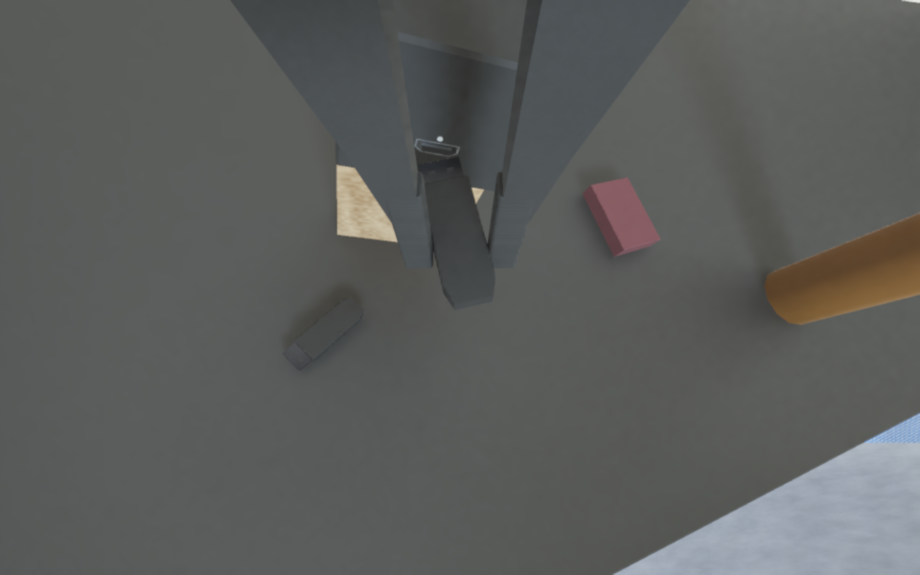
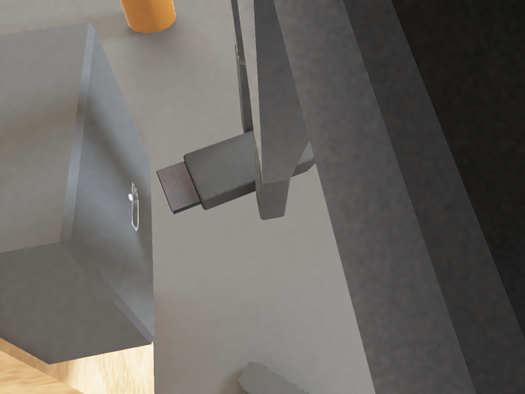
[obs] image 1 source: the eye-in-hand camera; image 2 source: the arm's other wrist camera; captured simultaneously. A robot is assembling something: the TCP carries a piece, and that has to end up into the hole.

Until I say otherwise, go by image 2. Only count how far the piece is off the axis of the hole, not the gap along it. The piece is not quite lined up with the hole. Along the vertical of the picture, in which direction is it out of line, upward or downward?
Upward

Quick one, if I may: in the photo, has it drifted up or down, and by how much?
Up, 2.7 mm

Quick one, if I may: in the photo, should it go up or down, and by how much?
Down, 2.7 mm

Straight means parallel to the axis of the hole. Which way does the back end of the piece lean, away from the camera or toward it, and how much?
Away from the camera, 8 degrees.

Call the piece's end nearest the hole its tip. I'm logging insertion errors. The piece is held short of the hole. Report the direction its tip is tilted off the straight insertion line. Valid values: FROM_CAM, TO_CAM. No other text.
TO_CAM

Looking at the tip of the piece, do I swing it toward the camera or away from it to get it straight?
Away

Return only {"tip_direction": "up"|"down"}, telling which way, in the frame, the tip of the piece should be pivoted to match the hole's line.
{"tip_direction": "up"}

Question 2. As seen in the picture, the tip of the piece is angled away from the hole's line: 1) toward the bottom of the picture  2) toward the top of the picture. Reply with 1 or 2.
1

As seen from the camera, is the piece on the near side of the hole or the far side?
near

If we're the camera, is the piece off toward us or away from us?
toward us
